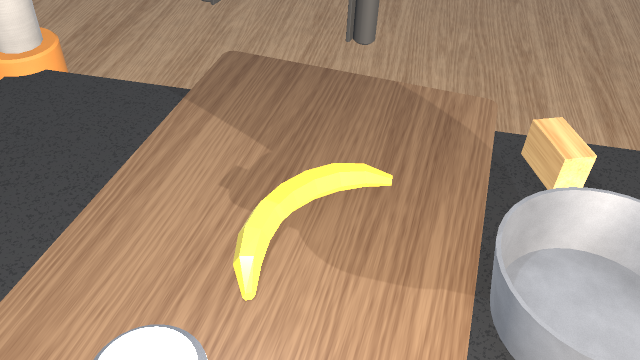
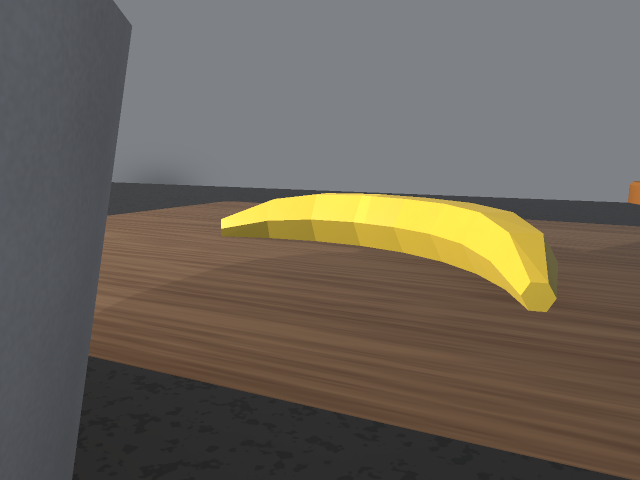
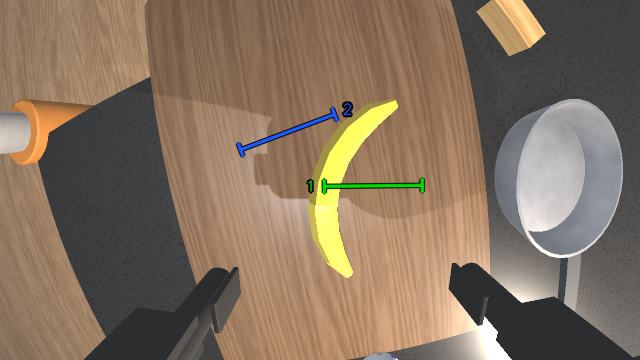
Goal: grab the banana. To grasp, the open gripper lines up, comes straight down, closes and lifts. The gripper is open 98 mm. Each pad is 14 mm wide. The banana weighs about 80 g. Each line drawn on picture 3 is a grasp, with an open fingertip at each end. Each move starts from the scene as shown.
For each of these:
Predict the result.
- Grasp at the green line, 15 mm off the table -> A finger hits the banana on the way in.
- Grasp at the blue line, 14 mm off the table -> The fingers miss it, and close on air.
